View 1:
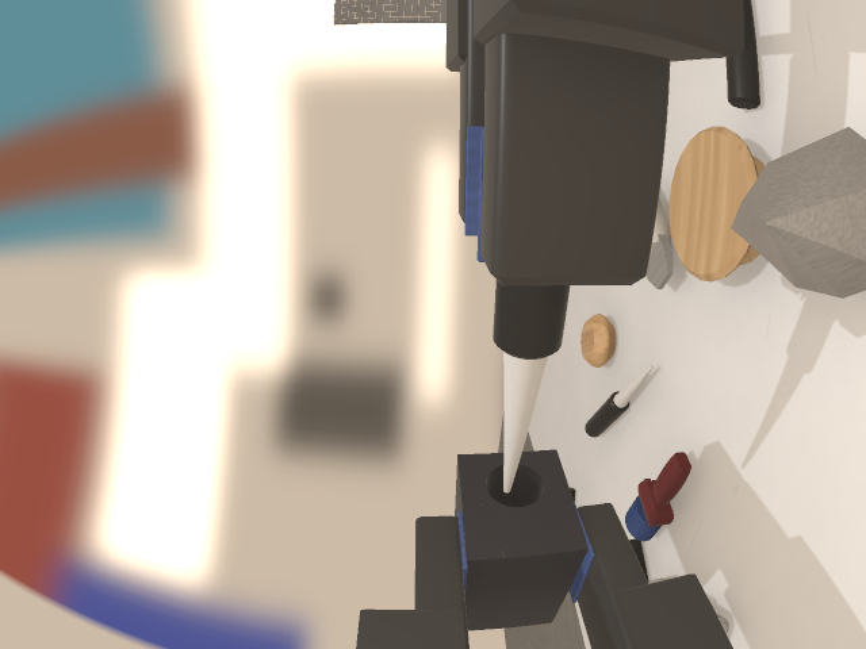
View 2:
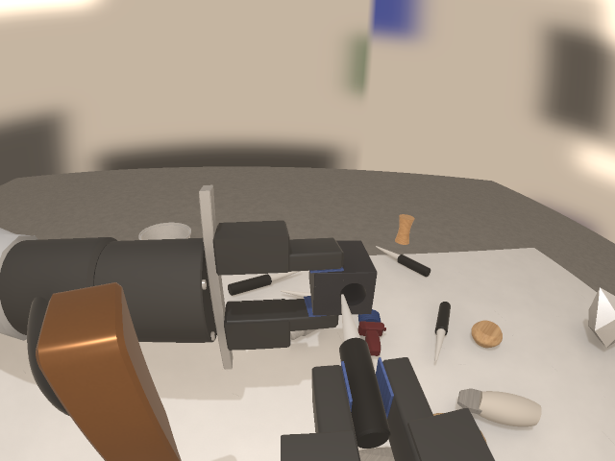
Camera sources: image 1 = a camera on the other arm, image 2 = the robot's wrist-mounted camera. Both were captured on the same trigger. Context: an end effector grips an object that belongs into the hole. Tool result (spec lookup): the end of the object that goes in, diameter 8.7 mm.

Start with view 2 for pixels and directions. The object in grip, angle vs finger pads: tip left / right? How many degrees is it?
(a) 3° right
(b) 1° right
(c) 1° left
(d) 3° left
a

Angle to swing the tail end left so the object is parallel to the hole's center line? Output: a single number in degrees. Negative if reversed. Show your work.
Tip at (342, 295)
50 mm back along its center line: (355, 359)
If it were straight, that would be at (359, 360)
The difference has a component of 2.9 px left
At about 2.41 px/mm, that's 2.9 / 2.41 = 1.2 mm
Its tail end leans asin(1.2 / 50) = 1° that way, so its tip points right
=> -1

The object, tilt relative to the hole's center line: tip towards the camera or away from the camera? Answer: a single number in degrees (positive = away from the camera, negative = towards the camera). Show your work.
Tip at (342, 295)
50 mm back along its center line: (355, 359)
If it were straight, that would be at (359, 360)
The difference has a component of 1.6 px towards the camera
At about 1.6 px/mm, that's 1.6 / 1.6 = 1.0 mm
Its tail end leans asin(1.0 / 50) = 1° that way, so its tip points away from the camera
=> +1

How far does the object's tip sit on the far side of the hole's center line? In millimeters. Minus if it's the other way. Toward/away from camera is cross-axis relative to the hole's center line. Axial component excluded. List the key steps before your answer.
View 2: tip at (342, 295), hole at (353, 294)
View 1: tip at (506, 490), hole at (515, 484)
Let g be the gap along the axis, d the offset away from view 2's camera, and s the offset to the right in view 2
s ≈ -5.9 mm
In view 2 it looks -1.3 mm out along the axis: 0.57 g + 0.82 d + 0.02 s = -1.3
In view 1 it looks -1.7 mm across the axis (right is positive): 0.82 d - 0.57 s = -1.7
Solving: g = 6.8 mm, d = -6.2 mm
=> -6.2
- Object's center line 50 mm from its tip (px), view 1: (530, 305)
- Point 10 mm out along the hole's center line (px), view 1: (519, 458)
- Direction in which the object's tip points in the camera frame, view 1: [0.02, 0.87, 0.50]
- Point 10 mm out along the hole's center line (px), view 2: (356, 304)
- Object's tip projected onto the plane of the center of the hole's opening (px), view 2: (340, 289)
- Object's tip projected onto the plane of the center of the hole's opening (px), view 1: (503, 507)
